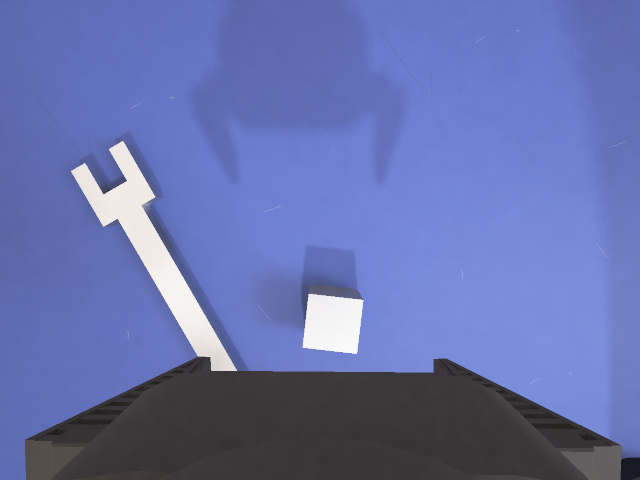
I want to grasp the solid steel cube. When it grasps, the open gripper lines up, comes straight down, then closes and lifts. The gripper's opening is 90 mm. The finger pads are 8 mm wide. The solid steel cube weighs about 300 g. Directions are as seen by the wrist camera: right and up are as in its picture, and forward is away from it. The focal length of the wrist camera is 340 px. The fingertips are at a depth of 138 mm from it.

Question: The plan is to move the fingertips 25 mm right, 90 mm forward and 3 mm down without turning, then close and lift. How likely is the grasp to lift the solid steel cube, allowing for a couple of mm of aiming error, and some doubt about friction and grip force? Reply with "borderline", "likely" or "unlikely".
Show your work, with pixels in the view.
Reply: Open fingertips: (291, 320) and (425, 321)
Their height above the table: 16 mm
Way in: clear.
The fingers overlap it by 18 mm from their tips.
Width at the pads: 33 mm
Once gripped, the pads press on it head-on.
Weight: about 300 g
Center of mass: (332, 316), 3 mm horizontally from the middle of where it's gripped
The pads can hold that.
Answer: likely

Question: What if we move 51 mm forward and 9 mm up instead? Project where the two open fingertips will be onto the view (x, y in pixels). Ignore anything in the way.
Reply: (240, 316) and (402, 317)

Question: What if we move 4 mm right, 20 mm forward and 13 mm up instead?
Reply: (233, 321) and (427, 323)

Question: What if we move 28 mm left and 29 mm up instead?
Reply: (141, 294) and (362, 295)
